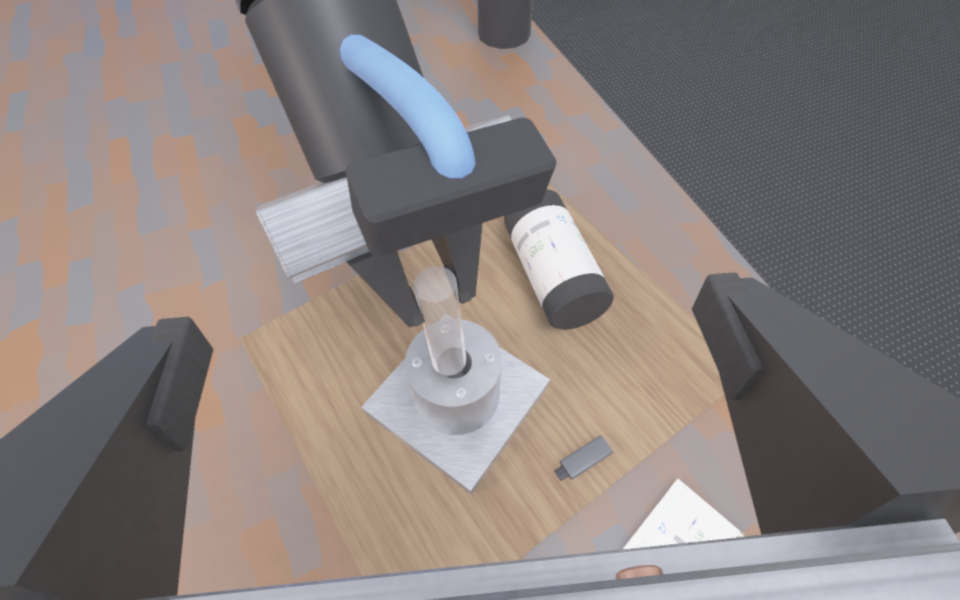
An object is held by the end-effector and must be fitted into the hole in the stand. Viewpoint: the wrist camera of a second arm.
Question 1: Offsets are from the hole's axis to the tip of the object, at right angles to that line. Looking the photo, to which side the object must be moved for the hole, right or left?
Right

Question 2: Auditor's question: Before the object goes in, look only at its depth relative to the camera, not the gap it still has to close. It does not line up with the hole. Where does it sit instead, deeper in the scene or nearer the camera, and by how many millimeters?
Nearer the camera, 1.3 mm

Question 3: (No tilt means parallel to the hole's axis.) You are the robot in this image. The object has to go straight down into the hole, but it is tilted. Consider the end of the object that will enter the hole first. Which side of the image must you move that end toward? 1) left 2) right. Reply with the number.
1
